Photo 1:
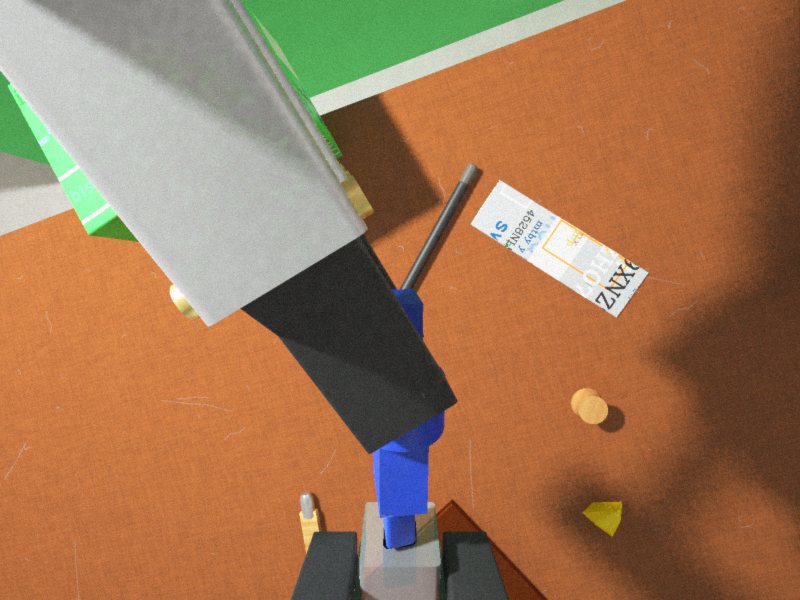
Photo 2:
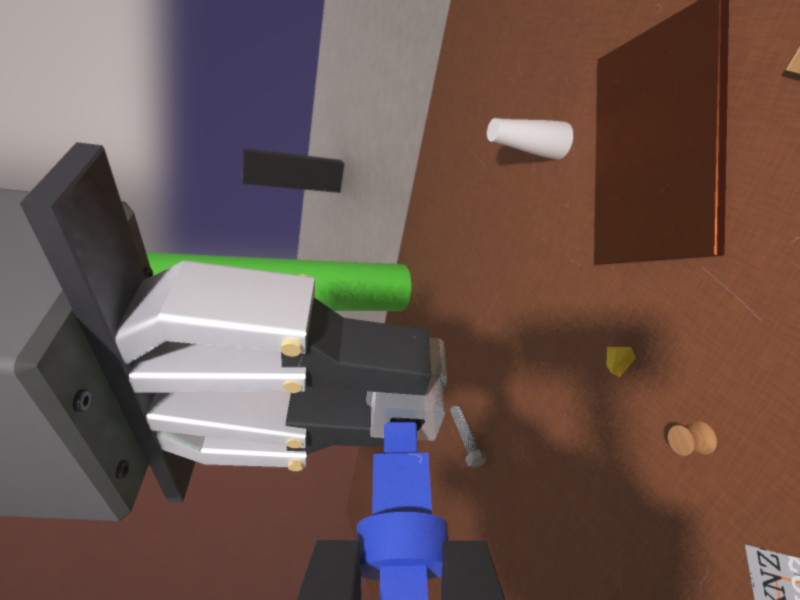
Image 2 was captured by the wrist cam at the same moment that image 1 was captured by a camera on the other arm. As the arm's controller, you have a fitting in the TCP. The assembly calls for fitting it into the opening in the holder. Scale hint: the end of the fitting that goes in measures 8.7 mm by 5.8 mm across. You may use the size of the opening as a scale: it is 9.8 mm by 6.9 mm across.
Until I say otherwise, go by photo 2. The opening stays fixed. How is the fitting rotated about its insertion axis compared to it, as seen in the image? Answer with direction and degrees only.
counterclockwise 8 degrees
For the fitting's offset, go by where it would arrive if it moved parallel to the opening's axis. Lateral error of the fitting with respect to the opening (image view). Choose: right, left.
Left
